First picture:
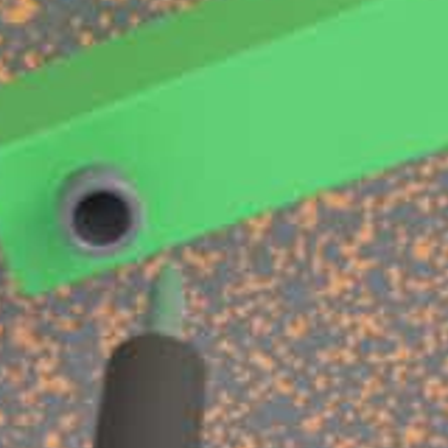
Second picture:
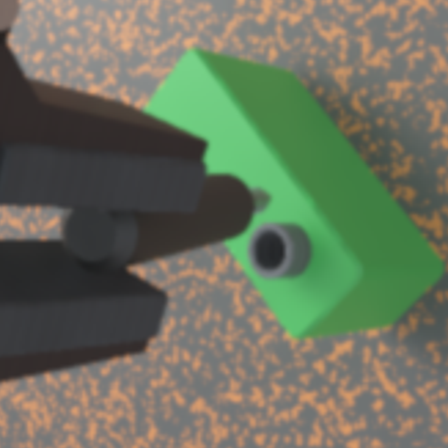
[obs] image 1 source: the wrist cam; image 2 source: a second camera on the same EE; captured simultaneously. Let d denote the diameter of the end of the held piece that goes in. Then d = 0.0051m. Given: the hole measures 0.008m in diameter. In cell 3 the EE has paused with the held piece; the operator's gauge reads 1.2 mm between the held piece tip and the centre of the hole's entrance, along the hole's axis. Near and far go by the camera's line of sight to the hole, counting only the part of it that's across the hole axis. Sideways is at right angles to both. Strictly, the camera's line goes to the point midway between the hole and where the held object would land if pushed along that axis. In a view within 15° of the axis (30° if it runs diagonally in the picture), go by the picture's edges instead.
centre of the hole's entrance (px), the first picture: (101, 220)
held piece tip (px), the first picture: (169, 257)
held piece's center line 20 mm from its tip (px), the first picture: (157, 354)
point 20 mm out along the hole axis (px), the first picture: (117, 283)
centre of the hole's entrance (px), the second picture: (268, 250)
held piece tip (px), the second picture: (270, 197)
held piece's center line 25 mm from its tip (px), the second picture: (219, 207)
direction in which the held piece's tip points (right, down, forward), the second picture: [0.33, -0.13, 0.94]
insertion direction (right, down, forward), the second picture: [0.57, -0.02, 0.82]
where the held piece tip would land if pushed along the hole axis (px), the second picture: (274, 197)
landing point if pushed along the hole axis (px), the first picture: (167, 254)
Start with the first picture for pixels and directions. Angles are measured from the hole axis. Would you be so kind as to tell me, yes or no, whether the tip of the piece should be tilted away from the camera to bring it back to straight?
Yes
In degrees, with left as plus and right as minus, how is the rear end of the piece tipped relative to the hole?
+15°
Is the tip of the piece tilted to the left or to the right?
The tip is tilted to the right.
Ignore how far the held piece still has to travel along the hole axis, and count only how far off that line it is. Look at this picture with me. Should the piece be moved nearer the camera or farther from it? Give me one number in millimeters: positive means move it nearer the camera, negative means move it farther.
+7.8 mm
